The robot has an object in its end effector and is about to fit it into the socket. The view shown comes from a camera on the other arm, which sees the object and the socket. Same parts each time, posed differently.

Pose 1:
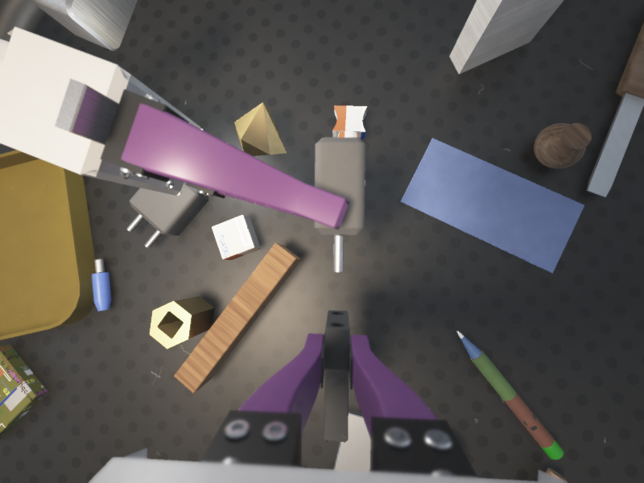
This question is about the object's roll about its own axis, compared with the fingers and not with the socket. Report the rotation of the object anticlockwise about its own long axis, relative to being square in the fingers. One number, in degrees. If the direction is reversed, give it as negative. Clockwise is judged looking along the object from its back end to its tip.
0

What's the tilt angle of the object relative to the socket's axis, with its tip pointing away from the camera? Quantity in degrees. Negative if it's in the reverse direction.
0

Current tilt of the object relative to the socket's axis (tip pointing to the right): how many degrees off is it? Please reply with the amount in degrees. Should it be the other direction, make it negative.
0

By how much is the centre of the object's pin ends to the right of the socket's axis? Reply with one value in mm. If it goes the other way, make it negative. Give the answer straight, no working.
0

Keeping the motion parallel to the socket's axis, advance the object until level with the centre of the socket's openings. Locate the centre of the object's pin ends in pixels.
x=337, y=318

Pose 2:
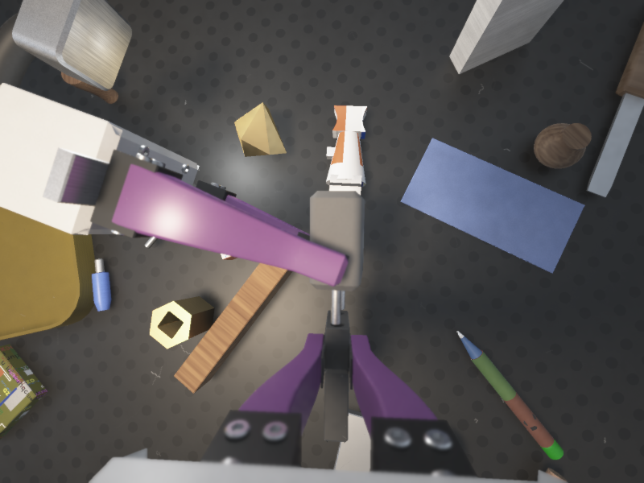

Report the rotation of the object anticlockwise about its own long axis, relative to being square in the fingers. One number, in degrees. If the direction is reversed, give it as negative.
-6

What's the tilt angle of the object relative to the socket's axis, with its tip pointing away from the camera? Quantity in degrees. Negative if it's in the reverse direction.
+5

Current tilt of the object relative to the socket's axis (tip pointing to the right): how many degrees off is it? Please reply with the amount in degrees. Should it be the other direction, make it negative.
0

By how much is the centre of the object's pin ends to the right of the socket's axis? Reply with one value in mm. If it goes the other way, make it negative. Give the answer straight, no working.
0

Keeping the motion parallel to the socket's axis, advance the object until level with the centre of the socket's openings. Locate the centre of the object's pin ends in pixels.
x=338, y=319

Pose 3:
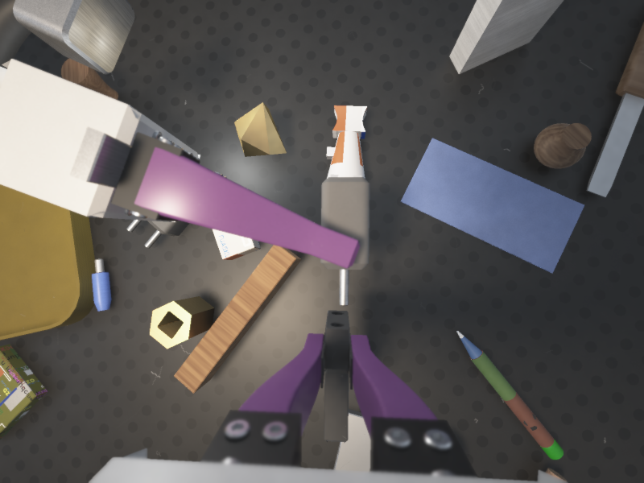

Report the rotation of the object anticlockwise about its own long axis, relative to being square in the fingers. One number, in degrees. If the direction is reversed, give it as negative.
-6

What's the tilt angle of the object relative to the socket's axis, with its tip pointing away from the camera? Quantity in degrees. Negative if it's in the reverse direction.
-3

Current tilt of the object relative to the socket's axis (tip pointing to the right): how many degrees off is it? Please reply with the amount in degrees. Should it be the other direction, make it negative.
0

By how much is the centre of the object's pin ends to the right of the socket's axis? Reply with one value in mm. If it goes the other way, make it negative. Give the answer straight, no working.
+3

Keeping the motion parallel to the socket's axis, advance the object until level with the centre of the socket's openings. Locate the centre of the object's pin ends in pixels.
x=343, y=316

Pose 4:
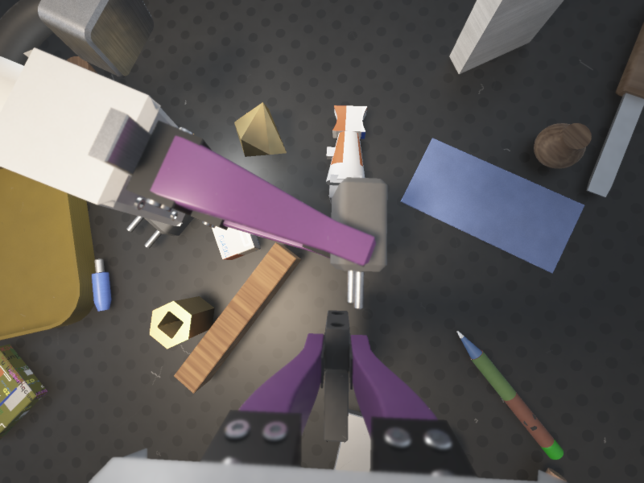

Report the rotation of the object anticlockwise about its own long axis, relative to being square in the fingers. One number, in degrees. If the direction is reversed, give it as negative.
0

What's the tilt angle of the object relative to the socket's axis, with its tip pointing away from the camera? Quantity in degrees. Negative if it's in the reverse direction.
-6

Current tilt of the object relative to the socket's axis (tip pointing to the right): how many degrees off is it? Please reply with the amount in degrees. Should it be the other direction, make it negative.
0

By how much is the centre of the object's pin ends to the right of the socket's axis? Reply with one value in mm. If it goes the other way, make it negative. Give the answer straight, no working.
+8

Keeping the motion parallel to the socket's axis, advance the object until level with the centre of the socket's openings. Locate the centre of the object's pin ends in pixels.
x=354, y=318

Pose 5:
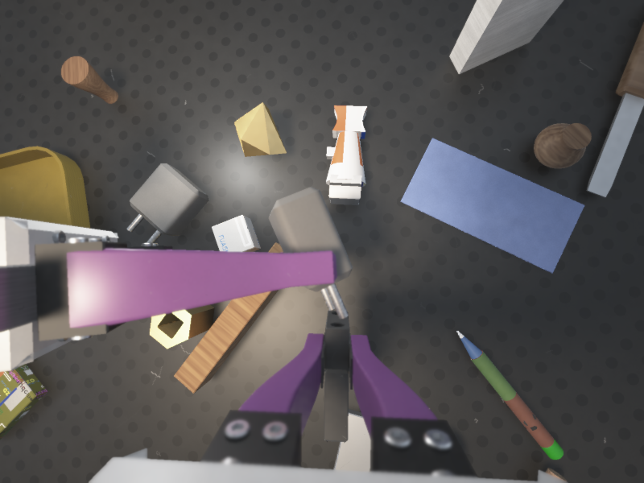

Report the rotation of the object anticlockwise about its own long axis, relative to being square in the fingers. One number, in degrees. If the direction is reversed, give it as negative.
0

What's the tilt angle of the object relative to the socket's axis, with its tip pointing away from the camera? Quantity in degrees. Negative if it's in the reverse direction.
+3

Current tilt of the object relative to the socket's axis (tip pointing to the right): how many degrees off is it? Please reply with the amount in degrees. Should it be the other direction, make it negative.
+24

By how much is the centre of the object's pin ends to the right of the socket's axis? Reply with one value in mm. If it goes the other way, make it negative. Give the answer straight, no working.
0

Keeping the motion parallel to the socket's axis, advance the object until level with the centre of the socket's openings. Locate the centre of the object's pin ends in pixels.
x=338, y=320

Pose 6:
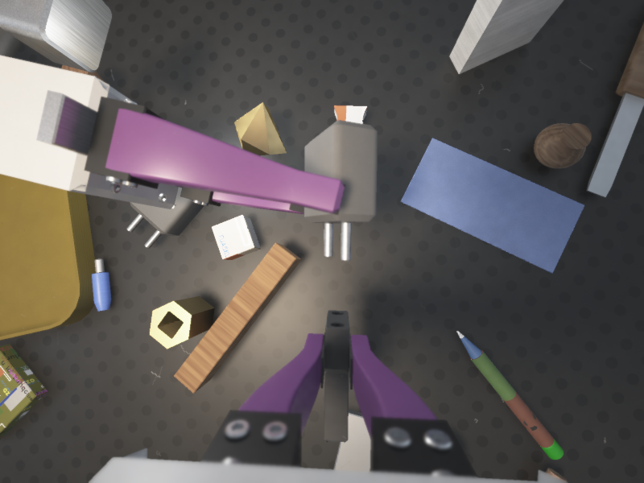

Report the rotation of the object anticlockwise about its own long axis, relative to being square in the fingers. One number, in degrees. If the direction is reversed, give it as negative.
+26

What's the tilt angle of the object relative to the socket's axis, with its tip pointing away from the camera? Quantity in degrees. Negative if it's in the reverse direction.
0

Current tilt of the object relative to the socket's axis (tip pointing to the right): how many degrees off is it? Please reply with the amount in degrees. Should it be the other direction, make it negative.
0

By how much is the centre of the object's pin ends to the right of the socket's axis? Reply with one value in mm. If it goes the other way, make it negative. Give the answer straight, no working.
-1

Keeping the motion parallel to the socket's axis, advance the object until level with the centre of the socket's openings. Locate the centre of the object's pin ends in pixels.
x=335, y=320

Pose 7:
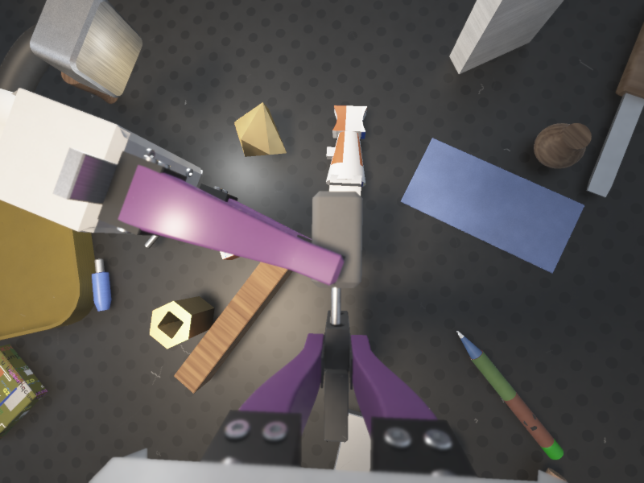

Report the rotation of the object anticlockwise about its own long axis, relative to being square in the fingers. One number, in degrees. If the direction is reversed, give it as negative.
+1

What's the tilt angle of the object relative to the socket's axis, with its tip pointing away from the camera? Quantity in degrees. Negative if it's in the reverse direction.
-2

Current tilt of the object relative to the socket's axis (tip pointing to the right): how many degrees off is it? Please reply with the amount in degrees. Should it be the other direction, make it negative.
0

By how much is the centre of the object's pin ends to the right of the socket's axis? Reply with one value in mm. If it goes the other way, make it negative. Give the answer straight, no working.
-1

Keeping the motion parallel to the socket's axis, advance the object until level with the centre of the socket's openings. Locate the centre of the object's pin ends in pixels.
x=335, y=319

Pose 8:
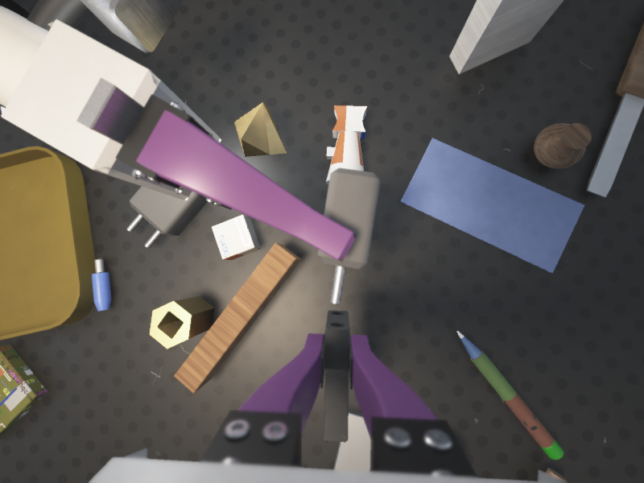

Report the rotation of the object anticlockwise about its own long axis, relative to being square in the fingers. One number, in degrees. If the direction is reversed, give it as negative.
0

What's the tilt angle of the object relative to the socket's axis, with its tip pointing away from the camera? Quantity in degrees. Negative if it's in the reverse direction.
-4

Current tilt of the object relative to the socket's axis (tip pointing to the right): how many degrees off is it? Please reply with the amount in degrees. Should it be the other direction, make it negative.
-8

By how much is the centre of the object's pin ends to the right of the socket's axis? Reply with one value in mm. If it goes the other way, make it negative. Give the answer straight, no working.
-1

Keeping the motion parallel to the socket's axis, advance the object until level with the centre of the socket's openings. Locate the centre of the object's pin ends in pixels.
x=334, y=320
